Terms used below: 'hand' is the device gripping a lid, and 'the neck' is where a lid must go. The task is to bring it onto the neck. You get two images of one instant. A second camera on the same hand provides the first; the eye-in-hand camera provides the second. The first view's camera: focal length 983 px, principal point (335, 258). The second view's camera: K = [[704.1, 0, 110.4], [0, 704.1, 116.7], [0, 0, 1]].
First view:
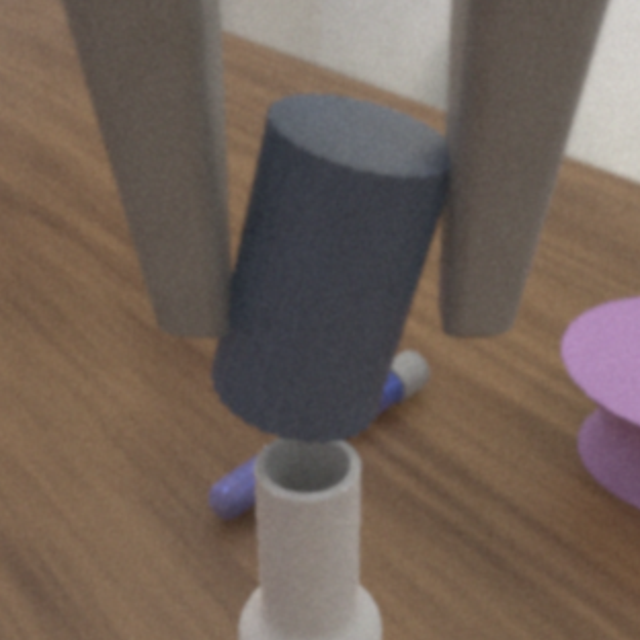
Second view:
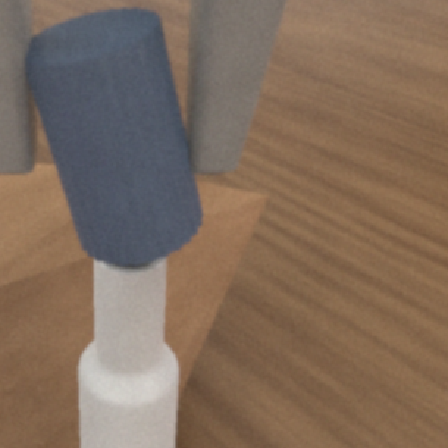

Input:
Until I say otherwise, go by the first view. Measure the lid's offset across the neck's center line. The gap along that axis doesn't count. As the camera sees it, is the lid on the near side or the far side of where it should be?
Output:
the far side

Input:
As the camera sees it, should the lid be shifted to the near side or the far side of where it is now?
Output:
the near side

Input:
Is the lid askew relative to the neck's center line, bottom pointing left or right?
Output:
left

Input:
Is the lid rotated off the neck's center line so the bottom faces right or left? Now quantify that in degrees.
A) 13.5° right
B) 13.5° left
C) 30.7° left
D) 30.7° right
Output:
B
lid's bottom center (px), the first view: (295, 386)
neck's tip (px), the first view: (307, 463)
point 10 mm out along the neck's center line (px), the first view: (306, 381)
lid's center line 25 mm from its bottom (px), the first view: (356, 160)
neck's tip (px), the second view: (130, 250)
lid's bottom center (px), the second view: (140, 224)
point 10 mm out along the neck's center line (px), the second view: (131, 190)
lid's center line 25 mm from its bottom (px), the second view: (95, 54)
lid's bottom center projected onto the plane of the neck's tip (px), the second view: (139, 265)
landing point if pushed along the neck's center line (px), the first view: (296, 441)

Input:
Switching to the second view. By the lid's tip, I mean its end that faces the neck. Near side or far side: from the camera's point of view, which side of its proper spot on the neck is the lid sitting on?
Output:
Near side

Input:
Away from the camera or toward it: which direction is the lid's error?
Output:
Toward the camera.
